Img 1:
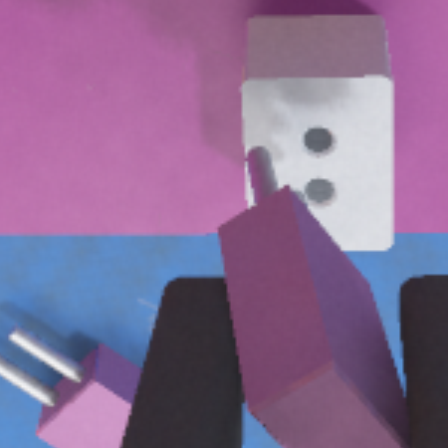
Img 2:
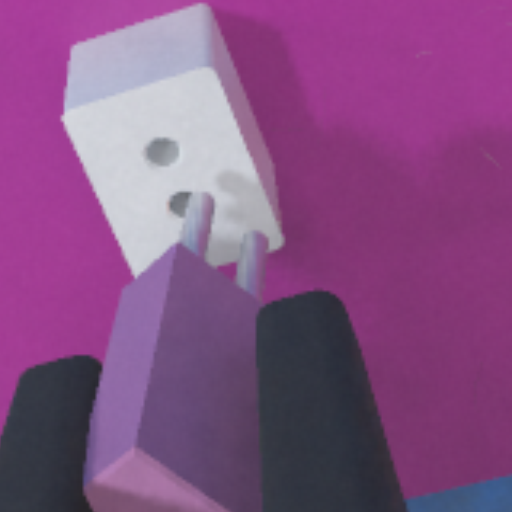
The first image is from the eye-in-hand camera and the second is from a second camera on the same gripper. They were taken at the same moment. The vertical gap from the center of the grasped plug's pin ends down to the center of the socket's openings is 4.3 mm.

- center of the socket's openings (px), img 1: [318, 167]
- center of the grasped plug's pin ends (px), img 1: [275, 178]
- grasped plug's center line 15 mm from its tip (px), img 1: [305, 301]
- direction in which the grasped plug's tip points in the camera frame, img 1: [-0.07, -0.42, 0.90]
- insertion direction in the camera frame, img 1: [0.08, -0.44, 0.90]
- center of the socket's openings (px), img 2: [174, 181]
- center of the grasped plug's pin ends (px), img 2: [228, 221]
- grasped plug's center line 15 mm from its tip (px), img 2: [205, 365]
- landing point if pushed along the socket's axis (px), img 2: [225, 188]
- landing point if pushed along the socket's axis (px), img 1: [276, 147]

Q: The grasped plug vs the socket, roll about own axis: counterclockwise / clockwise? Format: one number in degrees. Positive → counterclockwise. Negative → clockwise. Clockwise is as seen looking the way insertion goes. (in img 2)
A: +31

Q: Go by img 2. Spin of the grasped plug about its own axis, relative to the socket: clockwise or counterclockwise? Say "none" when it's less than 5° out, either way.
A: counterclockwise

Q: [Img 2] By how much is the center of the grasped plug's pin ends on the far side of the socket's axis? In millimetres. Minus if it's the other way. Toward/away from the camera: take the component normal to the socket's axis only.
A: +0.9

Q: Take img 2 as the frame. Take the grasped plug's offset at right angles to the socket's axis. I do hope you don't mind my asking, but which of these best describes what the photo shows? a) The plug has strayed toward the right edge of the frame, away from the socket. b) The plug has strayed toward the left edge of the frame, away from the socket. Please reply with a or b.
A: a

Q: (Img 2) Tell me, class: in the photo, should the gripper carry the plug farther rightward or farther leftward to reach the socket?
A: It should carry it farther leftward.

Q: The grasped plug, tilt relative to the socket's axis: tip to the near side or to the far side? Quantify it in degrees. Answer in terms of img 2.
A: 3° to the near side

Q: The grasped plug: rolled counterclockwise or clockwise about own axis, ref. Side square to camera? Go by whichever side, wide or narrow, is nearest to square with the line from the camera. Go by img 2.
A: clockwise

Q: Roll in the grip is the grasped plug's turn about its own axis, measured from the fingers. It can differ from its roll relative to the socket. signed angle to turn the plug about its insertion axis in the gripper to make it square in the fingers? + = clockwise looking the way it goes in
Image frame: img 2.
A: +31°

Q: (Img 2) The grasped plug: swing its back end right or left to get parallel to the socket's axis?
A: right
